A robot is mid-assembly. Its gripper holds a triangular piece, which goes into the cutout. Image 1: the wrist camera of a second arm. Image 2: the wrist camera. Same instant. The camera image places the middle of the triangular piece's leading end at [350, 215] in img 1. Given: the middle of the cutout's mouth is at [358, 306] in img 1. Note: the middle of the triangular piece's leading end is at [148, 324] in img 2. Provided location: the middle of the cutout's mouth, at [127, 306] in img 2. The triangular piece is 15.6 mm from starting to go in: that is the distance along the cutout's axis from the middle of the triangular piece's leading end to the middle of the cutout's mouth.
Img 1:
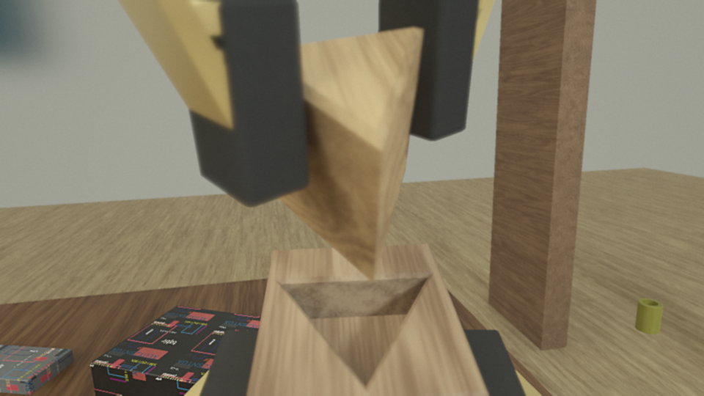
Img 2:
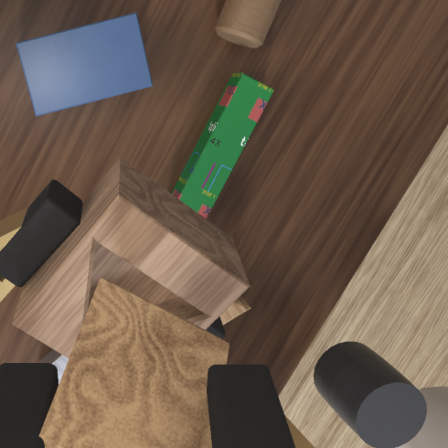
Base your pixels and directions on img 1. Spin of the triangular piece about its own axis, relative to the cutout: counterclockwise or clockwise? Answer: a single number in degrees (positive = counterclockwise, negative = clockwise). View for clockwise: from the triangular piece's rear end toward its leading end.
+11

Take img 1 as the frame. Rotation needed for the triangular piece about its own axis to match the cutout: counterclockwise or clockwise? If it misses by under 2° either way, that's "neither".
Clockwise

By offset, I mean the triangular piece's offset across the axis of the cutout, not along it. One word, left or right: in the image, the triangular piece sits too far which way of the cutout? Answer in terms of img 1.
left

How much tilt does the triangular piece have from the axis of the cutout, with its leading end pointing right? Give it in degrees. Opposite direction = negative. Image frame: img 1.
0

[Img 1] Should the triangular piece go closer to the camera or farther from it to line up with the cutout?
Closer

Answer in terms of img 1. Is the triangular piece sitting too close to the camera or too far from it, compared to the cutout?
Too far

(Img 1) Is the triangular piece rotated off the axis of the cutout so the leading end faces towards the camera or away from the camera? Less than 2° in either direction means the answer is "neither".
Away

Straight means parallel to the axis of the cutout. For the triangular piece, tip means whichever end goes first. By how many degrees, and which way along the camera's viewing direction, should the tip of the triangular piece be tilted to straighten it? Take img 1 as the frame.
23° toward the camera
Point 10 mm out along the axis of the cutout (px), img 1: [357, 263]
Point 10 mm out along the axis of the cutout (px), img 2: [127, 334]
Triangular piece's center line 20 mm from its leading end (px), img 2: [122, 417]
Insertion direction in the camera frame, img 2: [0.05, -0.41, 0.91]
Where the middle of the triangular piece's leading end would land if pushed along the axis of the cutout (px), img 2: [146, 281]
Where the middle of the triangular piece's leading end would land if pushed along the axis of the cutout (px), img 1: [351, 280]

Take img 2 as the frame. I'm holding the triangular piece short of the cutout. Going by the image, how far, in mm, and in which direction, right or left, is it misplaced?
4.4 mm, right

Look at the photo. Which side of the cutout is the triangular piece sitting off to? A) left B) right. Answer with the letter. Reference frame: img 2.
B
